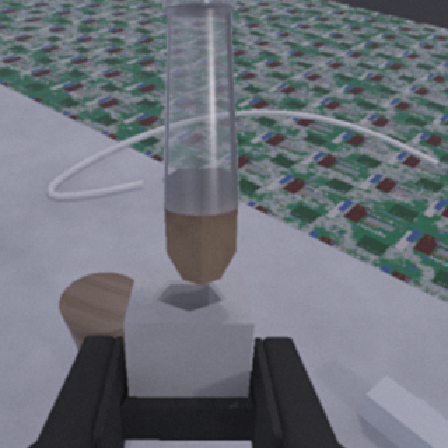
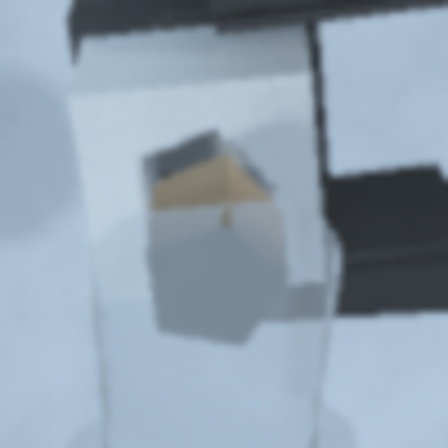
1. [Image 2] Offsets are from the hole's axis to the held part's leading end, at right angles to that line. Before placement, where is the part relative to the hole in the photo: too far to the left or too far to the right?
It's too far to the right.

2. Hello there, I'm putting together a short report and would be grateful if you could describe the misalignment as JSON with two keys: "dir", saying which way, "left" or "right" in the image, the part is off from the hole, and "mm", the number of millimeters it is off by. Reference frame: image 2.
{"dir": "right", "mm": 1.1}

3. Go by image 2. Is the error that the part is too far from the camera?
No

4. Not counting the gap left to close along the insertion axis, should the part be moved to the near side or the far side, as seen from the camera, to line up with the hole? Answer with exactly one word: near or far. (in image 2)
far

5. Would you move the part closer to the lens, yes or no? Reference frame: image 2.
No

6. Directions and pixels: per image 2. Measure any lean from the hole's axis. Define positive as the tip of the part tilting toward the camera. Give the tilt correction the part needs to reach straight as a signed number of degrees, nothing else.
-1.7

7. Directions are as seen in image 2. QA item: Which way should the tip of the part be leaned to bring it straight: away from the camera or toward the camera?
The tip should be leaned 1.7° away from the camera.

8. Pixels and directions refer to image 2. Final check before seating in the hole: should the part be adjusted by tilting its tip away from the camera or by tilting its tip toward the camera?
It should be adjusted by tilting its tip 1.7° away from the camera.
